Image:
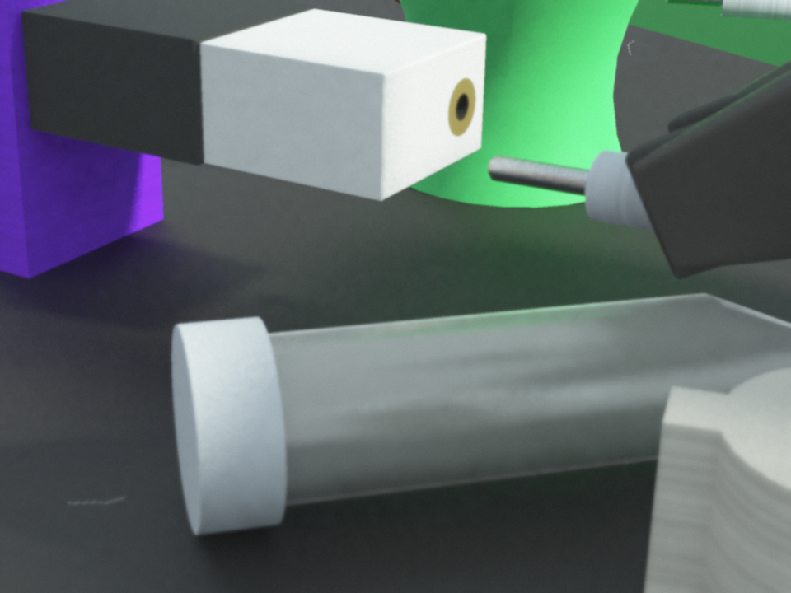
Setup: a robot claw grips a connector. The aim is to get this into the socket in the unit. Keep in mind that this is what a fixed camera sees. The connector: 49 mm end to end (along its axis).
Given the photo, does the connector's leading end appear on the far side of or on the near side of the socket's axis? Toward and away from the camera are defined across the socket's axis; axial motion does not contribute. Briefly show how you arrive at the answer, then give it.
Tip at (492, 167), socket at (462, 107)
Gap along the axis ≈ 7.4 mm
Pushed straight in, it lands at (449, 158)
Its miss has a component of 2.8 px to the near side
Scale that way ≈ 2.91 px/mm
Offset = 2.8 / 2.91 = 1.0 mm
=> Near side
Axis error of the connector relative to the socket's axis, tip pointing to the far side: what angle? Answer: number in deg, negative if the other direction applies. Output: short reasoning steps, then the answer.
Tip at (492, 167)
20 mm back along its center line: (613, 187)
If it were straight, that would be at (615, 191)
The difference has a component of 2.5 px to the near side
At about 2.38 px/mm, that's 2.5 / 2.38 = 1.1 mm
Its rear end leans asin(1.1 / 20) = 3° that way, so its tip points to the far side
=> 3
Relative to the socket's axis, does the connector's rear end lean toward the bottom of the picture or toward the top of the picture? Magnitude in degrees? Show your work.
Tip at (492, 167)
20 mm back along its center line: (613, 187)
If it were straight, that would be at (615, 191)
The difference has a component of 3.6 px toward the top of the picture
At about 6.95 px/mm, that's 3.6 / 6.95 = 0.5 mm
Its rear end leans asin(0.5 / 20) = 1° that way, so its tip points toward the bottom of the picture
=> 1° up
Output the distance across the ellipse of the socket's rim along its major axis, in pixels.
28
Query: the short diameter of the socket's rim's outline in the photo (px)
12
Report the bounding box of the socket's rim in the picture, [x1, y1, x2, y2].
[455, 93, 468, 121]
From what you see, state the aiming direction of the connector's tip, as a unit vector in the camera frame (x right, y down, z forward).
[-0.84, -0.19, 0.51]
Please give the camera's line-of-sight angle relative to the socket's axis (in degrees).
63
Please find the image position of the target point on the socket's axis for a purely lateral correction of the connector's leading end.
(505, 114)
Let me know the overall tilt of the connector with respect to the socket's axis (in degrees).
3
